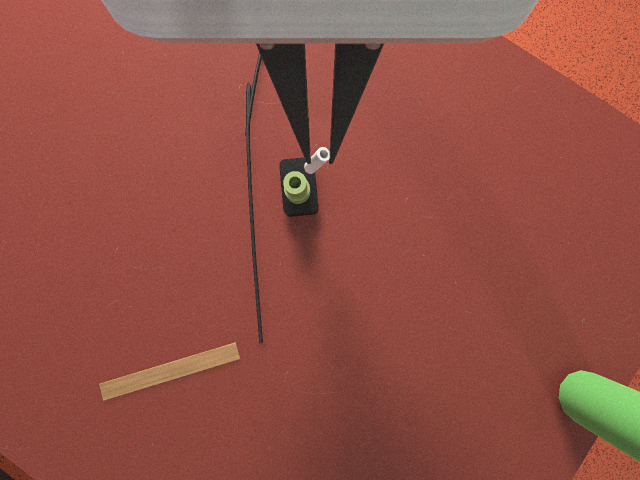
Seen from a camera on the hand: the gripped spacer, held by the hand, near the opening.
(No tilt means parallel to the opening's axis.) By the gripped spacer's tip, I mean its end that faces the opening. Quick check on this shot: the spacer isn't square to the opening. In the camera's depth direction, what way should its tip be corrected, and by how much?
Toward the camera, 5.5°
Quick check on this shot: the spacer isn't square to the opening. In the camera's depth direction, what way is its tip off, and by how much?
Away from the camera, 5.5°
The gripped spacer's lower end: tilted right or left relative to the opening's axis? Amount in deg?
19.8° left
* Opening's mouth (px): (294, 182)
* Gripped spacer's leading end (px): (310, 167)
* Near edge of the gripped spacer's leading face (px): (311, 173)
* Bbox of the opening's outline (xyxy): [288, 176, 301, 188]
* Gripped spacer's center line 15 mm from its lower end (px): (317, 160)
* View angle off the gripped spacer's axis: 25.8°
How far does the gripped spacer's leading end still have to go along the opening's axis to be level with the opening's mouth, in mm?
Hard to tell from this far: probably 12 to 35 mm. A closer look would settle it.
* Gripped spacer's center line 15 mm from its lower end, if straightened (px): (309, 160)
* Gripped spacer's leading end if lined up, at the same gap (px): (292, 174)
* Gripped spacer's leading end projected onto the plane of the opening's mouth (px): (311, 176)
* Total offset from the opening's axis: 14.0 mm
